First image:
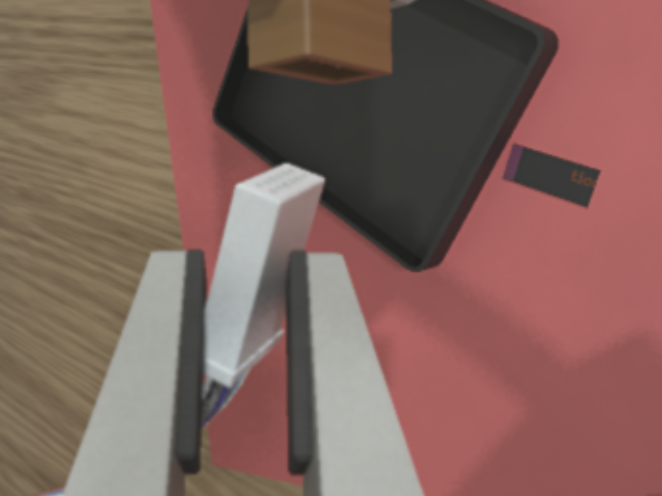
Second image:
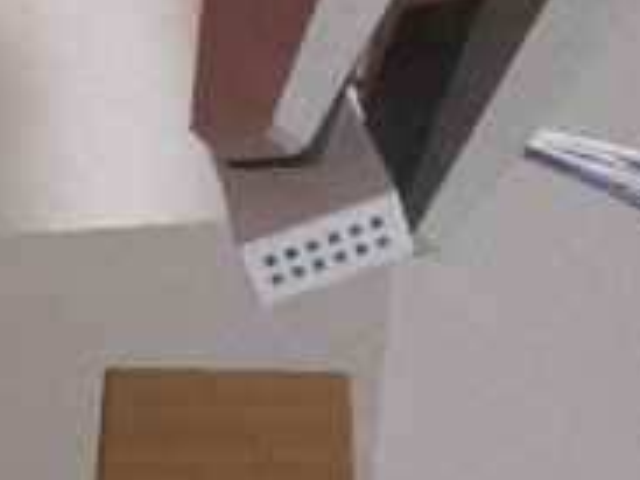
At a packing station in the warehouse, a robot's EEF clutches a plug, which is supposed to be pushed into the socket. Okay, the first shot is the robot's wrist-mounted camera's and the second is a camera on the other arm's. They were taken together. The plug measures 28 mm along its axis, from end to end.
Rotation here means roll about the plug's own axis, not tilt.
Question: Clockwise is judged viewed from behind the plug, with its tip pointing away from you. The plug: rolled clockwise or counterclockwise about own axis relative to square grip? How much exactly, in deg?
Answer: Counterclockwise, 28.3°

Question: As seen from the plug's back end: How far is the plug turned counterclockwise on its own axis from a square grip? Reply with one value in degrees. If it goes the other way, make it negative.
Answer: 28.3

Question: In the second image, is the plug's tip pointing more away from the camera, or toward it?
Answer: Toward
